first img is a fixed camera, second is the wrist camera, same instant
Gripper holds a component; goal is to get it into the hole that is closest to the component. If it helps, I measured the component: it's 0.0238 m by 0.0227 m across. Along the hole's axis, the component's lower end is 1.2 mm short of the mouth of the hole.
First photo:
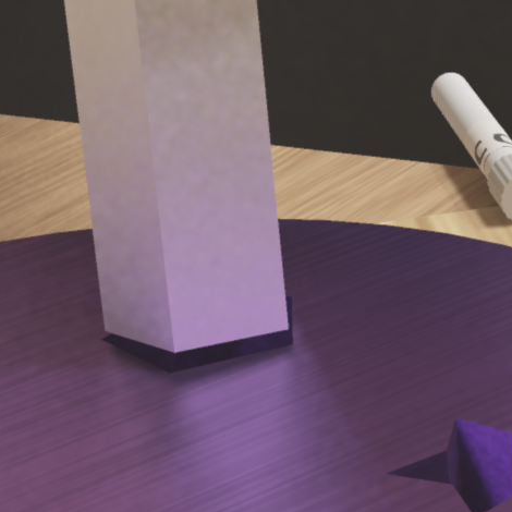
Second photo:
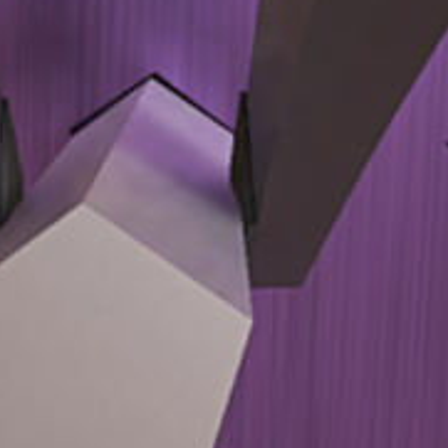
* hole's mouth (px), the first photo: [206, 328]
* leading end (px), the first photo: [204, 320]
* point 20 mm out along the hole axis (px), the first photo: [187, 179]
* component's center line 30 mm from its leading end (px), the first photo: [179, 85]
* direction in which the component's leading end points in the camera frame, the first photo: [0.08, 0.96, 0.28]
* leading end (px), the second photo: [152, 161]
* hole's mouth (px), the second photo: [151, 158]
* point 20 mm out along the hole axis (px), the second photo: [155, 188]
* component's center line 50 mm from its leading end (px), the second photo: [133, 222]
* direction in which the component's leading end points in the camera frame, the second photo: [0.09, -0.08, 0.99]
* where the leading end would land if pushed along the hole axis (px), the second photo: [152, 159]
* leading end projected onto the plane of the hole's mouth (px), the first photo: [206, 329]
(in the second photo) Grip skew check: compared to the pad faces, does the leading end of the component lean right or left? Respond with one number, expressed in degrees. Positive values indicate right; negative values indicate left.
3.8
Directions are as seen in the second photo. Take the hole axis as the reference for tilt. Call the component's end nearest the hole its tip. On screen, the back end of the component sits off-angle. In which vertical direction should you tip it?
Down
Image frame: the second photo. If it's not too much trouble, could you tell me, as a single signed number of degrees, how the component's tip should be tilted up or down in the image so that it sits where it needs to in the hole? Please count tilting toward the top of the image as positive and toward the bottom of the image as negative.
+4.1°
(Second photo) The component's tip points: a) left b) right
b
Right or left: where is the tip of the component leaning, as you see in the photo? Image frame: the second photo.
right
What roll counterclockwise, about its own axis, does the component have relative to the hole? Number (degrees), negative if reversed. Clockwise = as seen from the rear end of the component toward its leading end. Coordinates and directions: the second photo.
3.3
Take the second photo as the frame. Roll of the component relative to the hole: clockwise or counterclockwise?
counterclockwise
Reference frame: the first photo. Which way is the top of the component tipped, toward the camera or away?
away
